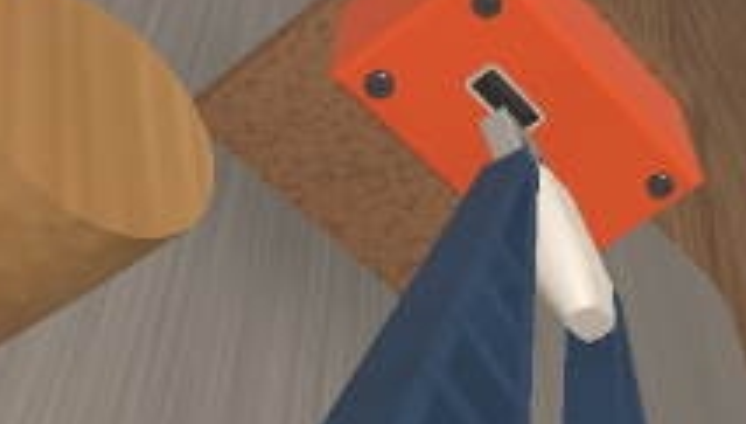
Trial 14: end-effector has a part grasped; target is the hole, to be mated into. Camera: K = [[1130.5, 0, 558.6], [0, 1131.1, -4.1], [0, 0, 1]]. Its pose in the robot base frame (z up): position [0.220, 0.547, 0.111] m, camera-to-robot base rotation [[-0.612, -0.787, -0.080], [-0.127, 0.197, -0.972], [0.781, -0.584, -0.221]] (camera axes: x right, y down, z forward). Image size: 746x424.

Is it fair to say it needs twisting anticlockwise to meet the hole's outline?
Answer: Yes

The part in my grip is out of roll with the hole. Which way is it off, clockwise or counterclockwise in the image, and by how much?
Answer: Clockwise, by 10°.

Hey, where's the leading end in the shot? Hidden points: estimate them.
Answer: (508, 132)

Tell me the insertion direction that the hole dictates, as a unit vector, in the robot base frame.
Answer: [0.33, -0.94, 0.00]

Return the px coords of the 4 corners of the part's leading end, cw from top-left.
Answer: (477, 121), (503, 105), (536, 142), (512, 157)

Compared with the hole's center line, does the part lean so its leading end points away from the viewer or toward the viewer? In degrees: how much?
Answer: Toward, 18 degrees

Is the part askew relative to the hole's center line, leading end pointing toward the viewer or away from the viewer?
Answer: Toward

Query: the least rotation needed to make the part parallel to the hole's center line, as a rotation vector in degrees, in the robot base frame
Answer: [-2, -1, -23]

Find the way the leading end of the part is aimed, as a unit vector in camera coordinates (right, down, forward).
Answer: [-0.35, -0.65, 0.68]

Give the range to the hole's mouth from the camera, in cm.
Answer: 18.0 cm

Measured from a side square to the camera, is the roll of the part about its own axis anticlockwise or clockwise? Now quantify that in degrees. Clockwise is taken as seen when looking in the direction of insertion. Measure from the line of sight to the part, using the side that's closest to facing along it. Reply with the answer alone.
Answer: Anticlockwise, 12 degrees

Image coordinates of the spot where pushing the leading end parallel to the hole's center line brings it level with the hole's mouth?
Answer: (505, 100)

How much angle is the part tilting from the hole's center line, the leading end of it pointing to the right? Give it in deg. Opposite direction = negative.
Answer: -15

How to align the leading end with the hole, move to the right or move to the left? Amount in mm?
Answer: 0.0 mm

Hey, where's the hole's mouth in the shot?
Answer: (505, 101)

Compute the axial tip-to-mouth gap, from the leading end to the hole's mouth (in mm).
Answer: 9.0 mm

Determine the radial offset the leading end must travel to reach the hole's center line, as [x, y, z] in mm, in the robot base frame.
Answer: [0.0, 0.0, -0.1]
